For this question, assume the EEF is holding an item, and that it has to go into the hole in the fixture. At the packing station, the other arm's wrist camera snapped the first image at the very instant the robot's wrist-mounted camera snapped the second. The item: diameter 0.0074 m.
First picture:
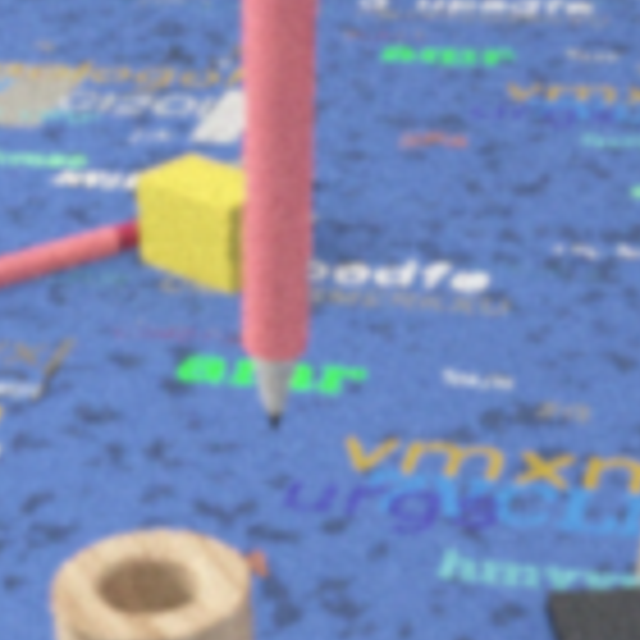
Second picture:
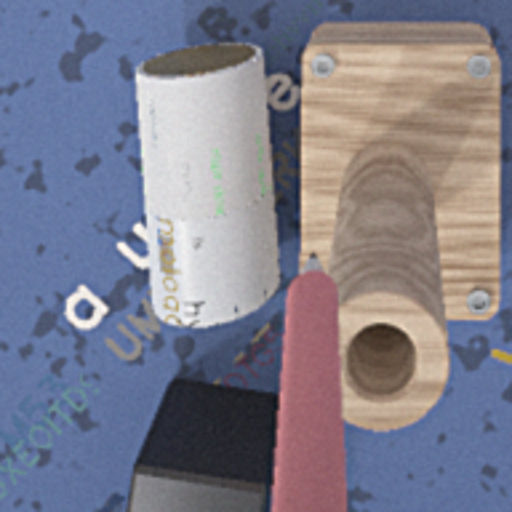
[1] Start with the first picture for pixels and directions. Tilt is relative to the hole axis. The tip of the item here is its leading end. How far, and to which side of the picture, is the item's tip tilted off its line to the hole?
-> 3° to the left

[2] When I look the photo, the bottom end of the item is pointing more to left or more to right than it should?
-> left

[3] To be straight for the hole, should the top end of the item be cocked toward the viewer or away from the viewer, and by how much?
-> Away from the viewer, 5°

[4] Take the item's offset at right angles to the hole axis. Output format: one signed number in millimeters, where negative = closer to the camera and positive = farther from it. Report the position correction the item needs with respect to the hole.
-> -19.2

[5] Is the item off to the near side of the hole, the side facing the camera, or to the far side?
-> far

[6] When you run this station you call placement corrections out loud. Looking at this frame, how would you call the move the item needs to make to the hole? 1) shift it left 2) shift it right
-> 1

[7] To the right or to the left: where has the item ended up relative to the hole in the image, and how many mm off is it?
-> To the right, 16.2 mm
